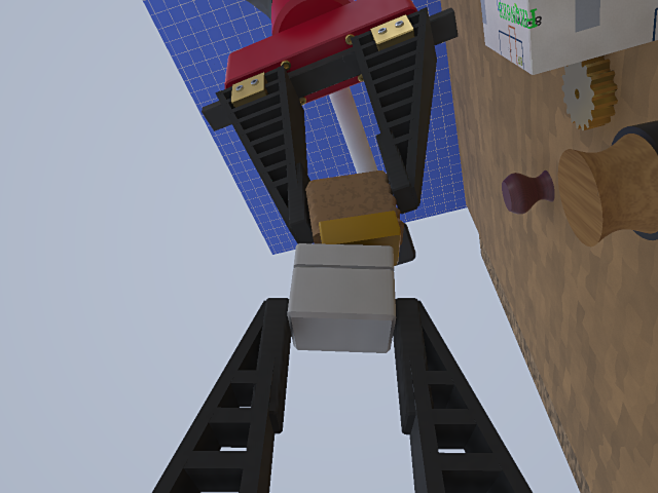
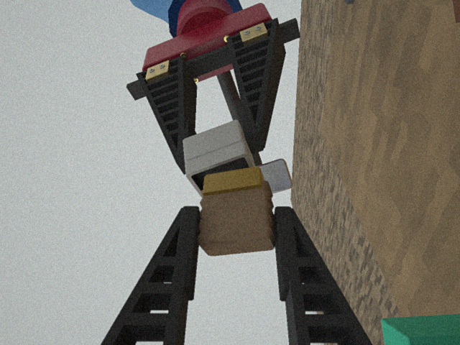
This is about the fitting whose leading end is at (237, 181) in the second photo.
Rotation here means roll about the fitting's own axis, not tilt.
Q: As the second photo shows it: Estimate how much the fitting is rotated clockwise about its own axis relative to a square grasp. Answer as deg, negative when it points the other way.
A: -16
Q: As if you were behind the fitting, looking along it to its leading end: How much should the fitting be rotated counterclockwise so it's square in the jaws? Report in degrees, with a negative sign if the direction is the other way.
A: -16
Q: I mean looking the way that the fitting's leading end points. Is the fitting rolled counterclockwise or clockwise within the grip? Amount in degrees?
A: Counterclockwise, 16°
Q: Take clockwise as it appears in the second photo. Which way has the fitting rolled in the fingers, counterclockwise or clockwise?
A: Counterclockwise
